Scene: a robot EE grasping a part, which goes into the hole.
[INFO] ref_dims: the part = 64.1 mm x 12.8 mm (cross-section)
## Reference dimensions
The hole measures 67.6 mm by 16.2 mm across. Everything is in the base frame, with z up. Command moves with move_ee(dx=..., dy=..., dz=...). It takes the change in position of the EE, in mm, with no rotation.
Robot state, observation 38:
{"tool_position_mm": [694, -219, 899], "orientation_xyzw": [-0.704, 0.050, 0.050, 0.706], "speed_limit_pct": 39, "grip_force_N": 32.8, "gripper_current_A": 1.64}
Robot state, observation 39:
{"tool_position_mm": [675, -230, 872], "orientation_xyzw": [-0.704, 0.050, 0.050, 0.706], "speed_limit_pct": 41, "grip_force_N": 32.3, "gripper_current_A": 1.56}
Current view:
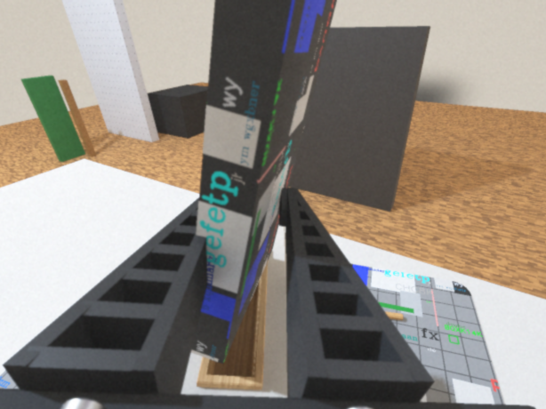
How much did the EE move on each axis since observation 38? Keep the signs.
[-19, -11, -27]
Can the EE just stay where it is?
move_ee(dx=0, dy=0, dz=0)
